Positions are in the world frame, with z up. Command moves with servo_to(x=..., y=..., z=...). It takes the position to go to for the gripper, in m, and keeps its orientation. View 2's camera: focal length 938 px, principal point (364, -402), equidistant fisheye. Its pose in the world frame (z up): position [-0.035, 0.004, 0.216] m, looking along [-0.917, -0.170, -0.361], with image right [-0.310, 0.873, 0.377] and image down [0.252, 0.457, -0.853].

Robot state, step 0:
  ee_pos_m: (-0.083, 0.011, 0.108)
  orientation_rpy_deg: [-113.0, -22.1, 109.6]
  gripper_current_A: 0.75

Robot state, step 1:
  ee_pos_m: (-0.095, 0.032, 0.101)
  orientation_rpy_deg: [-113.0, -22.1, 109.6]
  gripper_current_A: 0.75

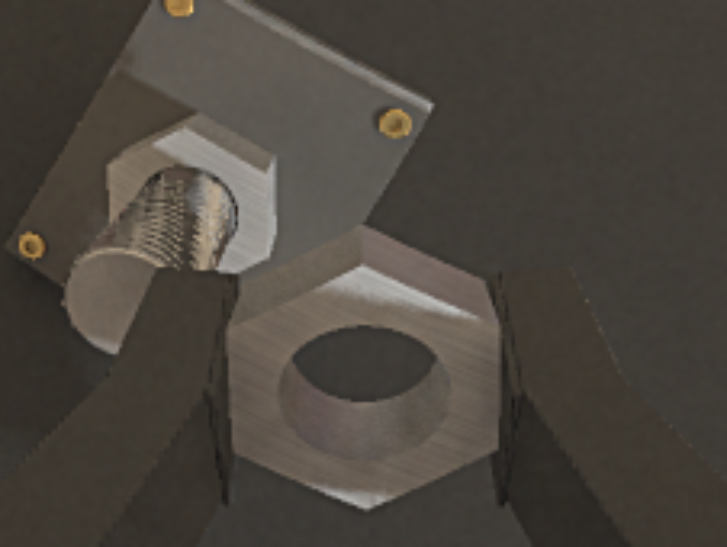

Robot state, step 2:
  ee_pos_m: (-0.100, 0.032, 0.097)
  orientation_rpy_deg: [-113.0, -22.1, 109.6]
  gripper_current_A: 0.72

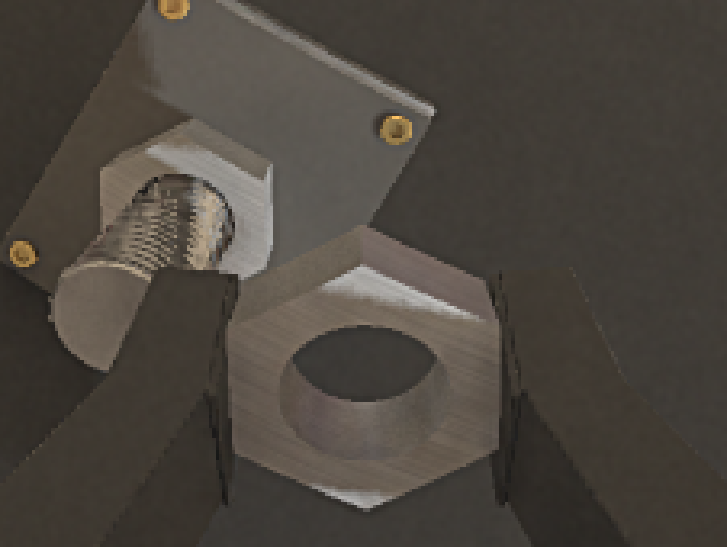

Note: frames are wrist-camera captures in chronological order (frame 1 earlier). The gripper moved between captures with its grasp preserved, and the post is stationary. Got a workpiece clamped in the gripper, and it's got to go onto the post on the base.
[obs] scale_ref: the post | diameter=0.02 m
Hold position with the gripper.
servo_to(x=-0.100, y=0.032, z=0.097)
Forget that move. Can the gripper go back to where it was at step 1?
servo_to(x=-0.095, y=0.032, z=0.101)
